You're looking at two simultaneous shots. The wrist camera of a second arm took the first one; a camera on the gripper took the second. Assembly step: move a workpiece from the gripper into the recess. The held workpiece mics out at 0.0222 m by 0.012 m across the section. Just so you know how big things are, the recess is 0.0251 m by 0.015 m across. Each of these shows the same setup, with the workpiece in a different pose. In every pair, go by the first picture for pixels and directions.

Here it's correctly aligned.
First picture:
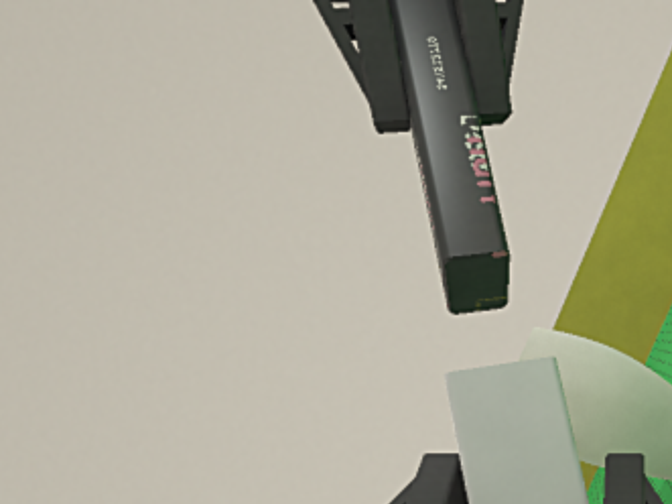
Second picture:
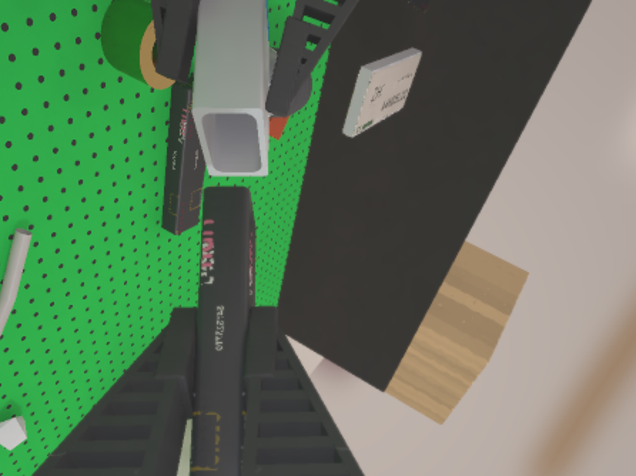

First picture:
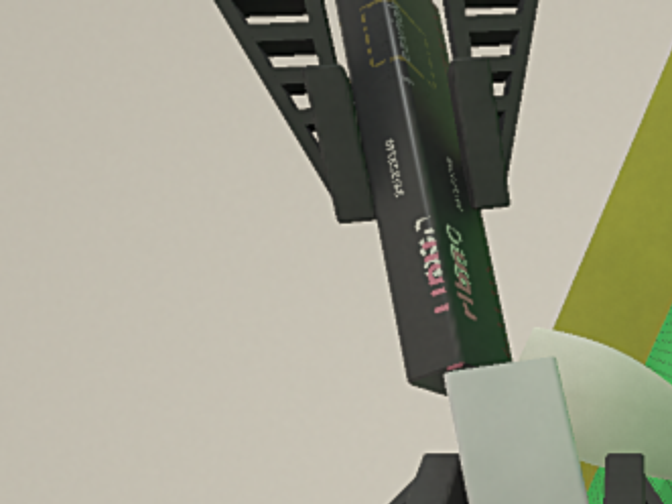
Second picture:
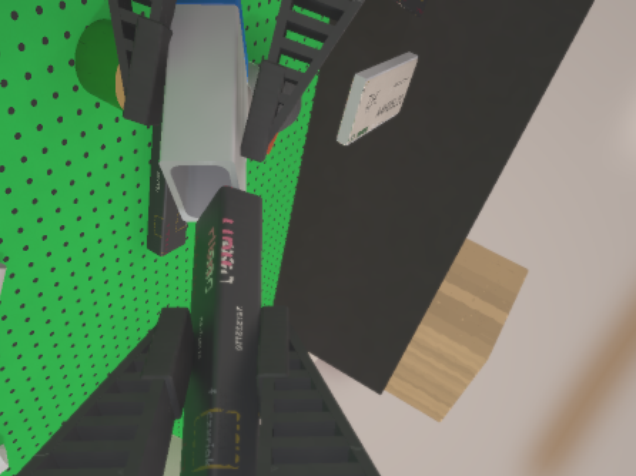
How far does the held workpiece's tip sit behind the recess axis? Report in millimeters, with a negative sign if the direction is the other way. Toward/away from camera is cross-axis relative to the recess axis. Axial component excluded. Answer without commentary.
2.8
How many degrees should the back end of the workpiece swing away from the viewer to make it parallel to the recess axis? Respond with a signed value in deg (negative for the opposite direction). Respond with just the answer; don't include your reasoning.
2
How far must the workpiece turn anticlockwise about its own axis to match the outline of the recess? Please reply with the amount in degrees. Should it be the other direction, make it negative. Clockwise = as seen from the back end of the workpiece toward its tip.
29
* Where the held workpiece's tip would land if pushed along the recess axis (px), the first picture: [469, 403]
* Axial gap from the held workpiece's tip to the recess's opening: 3.4 mm

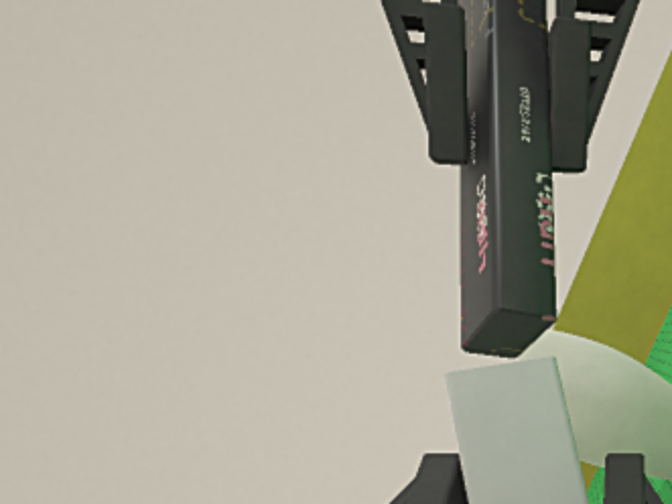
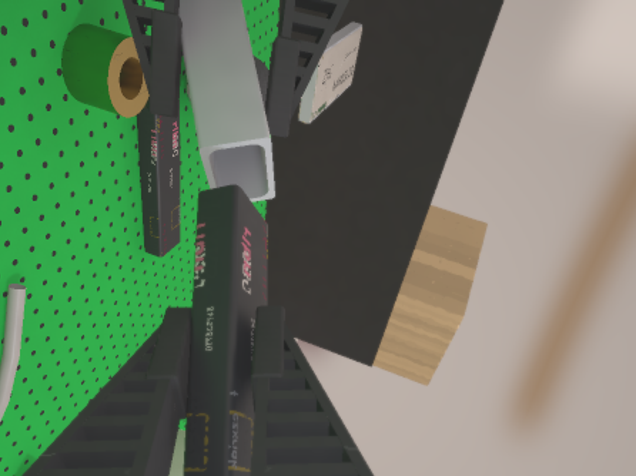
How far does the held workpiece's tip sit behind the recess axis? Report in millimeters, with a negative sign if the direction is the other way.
0.0
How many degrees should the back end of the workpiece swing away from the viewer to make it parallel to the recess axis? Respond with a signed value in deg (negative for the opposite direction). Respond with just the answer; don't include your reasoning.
1
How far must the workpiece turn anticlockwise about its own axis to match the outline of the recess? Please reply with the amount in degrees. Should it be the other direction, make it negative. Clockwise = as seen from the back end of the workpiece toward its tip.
-18
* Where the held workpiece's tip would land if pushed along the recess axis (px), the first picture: [518, 389]
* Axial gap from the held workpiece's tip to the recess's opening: 10.4 mm

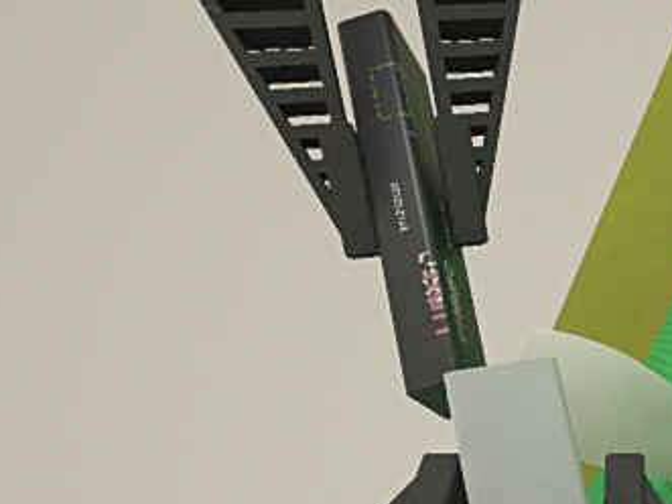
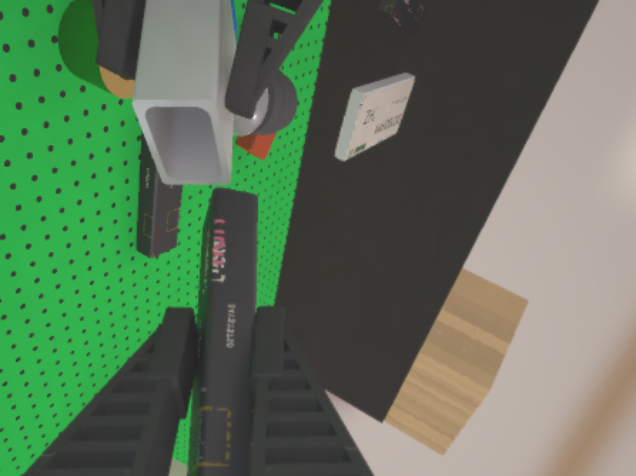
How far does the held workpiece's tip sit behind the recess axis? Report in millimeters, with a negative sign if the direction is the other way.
18.7
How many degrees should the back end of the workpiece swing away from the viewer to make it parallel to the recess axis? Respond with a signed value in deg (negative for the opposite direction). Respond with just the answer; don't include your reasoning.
0
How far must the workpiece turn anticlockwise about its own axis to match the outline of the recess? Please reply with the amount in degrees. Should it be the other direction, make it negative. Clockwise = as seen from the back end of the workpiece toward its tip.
18
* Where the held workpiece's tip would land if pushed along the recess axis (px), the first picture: [459, 430]
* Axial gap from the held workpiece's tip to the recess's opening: 6.1 mm

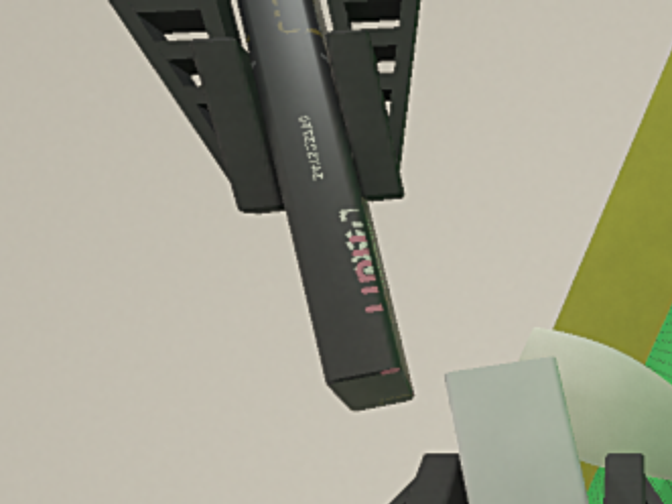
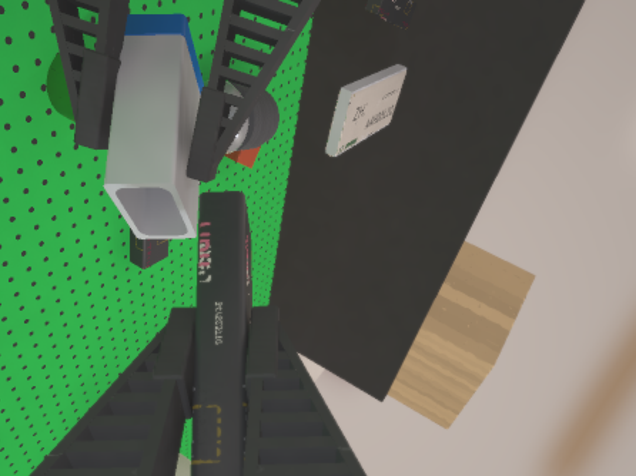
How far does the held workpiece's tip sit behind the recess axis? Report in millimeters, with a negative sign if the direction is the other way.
-2.2
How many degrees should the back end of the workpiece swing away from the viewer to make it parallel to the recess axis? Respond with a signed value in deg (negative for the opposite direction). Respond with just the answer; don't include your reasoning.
6
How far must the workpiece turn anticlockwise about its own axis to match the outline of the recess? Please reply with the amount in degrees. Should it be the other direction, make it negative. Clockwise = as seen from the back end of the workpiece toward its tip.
1
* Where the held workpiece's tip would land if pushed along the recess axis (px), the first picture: [377, 408]
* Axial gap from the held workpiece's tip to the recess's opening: 2.8 mm

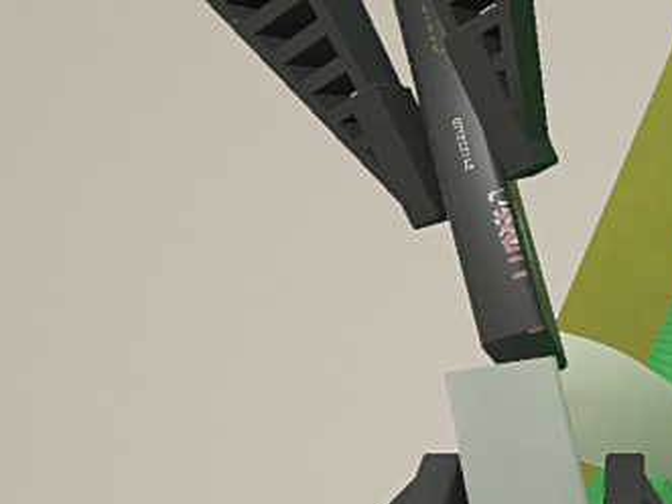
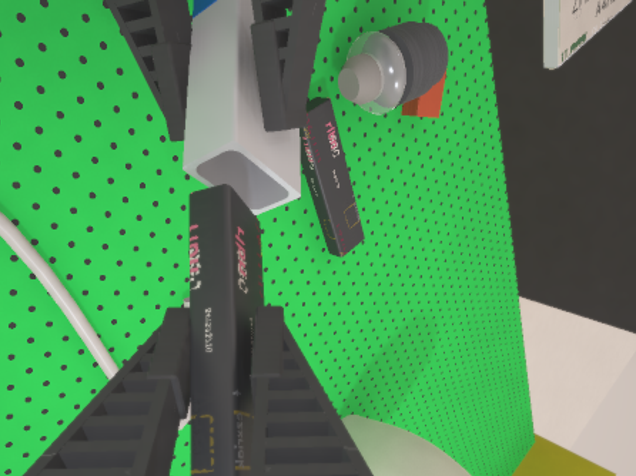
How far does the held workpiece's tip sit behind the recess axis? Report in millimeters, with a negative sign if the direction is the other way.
0.7
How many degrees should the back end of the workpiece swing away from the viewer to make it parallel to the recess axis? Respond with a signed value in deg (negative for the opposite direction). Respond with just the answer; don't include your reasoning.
-2
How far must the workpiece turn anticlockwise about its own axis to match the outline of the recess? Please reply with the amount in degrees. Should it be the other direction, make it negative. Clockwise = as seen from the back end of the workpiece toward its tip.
17
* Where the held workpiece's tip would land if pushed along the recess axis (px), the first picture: [534, 387]
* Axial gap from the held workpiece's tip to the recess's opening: 5.7 mm
